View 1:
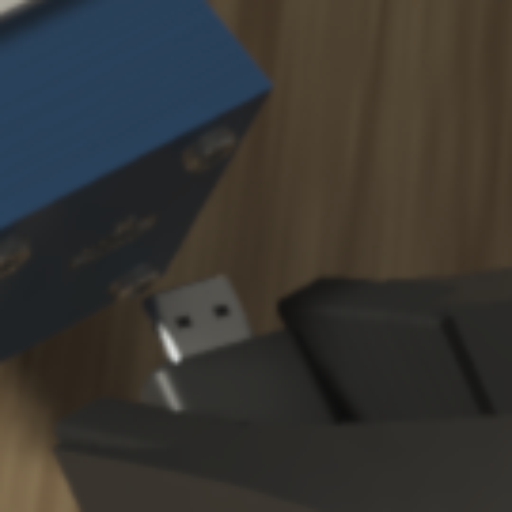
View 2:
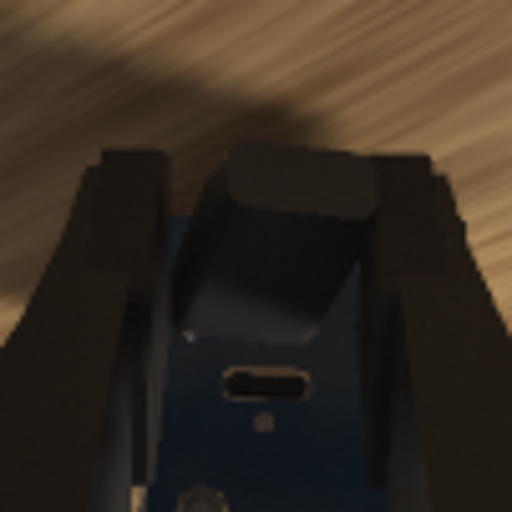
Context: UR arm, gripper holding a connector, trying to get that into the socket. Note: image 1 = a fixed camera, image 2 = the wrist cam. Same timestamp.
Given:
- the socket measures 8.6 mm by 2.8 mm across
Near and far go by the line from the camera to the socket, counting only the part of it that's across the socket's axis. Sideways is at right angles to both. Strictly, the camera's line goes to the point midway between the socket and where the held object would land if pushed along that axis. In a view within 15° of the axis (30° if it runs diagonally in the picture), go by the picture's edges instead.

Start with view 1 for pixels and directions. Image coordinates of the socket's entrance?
[112, 241]
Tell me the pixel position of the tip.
[183, 288]
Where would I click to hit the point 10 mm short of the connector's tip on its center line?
[231, 390]
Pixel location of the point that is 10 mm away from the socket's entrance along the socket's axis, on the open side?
[180, 333]
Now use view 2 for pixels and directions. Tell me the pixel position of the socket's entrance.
[265, 385]
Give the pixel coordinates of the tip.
[225, 336]
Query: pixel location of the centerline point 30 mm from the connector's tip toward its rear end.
[296, 193]
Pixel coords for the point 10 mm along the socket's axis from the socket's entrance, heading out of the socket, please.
[266, 345]
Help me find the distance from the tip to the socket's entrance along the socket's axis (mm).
6.0 mm
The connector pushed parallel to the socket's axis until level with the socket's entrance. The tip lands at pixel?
[226, 361]
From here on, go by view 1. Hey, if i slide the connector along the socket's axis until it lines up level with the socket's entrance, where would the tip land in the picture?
[142, 234]
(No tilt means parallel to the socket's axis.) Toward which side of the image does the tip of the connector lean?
Right
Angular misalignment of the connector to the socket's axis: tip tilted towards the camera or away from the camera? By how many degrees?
Away, 5°
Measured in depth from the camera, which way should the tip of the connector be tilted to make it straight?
Toward the camera
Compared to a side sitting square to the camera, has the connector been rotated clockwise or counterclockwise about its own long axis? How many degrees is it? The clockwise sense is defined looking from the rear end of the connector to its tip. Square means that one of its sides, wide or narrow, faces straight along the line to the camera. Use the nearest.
Clockwise, 22°
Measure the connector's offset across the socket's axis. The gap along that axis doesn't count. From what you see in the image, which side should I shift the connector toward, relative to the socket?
The left
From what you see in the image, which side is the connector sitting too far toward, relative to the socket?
The right
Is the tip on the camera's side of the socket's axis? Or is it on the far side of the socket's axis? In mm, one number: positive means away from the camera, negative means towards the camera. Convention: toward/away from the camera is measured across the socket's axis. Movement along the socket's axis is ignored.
4.1
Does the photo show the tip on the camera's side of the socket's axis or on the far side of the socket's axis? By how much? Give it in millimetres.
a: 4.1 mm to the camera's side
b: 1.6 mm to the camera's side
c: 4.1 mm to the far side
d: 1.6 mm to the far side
c
